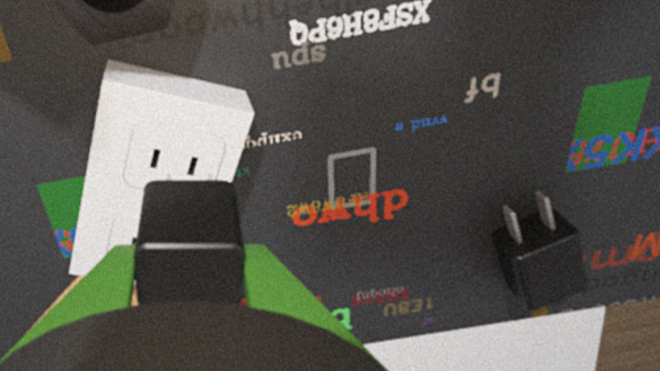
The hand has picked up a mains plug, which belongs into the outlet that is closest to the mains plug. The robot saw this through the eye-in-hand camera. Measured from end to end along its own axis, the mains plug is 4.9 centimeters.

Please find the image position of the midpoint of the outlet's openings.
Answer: (174, 162)

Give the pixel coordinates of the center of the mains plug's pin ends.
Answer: (189, 182)

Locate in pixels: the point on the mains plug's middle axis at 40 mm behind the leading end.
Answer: (189, 258)

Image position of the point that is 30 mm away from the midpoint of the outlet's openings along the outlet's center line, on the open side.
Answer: (177, 210)

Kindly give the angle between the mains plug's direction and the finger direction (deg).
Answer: 0 degrees

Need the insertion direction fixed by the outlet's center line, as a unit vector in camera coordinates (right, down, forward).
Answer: [-0.05, -0.54, 0.84]

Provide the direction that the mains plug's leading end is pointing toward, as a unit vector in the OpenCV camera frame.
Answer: [0.00, -0.53, 0.85]

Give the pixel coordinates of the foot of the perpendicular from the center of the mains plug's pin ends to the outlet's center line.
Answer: (175, 180)

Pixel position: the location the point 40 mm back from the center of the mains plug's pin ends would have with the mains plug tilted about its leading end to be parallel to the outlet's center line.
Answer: (197, 260)

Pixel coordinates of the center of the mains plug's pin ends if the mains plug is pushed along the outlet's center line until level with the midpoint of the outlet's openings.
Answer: (187, 164)

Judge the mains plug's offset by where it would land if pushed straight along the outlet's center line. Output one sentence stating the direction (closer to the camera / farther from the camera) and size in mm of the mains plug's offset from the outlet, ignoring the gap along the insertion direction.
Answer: The mains plug is 1.0 mm farther from the camera.

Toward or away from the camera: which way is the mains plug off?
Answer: Away from the camera

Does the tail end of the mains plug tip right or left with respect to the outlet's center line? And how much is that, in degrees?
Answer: Left, 3 degrees

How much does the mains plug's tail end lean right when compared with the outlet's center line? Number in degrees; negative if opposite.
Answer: -3

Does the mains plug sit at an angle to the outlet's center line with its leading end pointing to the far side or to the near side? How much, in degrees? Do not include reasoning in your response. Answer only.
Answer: Far side, 1 degree

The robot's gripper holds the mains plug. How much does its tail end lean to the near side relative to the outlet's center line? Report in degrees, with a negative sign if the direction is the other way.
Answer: 1

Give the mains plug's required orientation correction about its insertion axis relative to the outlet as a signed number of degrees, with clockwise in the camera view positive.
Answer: 14°

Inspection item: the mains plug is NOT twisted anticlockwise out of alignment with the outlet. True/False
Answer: False

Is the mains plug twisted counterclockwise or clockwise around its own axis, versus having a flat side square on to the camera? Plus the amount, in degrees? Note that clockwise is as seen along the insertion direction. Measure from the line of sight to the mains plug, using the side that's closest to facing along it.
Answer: 0 degrees

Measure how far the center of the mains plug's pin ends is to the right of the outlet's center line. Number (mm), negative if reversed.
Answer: 4.3

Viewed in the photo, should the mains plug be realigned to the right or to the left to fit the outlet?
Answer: Left
